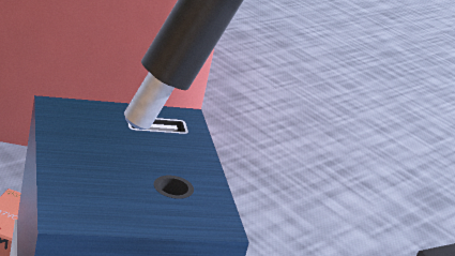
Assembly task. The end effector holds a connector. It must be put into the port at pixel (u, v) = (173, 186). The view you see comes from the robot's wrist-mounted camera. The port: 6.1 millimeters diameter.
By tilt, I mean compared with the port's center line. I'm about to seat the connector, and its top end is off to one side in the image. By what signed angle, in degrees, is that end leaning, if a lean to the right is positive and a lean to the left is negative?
20°

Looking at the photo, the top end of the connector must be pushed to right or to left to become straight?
left

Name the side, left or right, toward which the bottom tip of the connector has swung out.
left

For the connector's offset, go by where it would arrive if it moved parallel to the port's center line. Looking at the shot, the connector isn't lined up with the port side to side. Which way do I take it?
Right

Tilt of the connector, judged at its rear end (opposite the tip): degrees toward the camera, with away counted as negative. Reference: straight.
-9°

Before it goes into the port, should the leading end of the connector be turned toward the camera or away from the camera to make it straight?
away

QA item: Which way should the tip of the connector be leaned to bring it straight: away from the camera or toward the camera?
The tip should be leaned 9° away from the camera.

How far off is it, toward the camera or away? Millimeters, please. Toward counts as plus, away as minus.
+11 mm
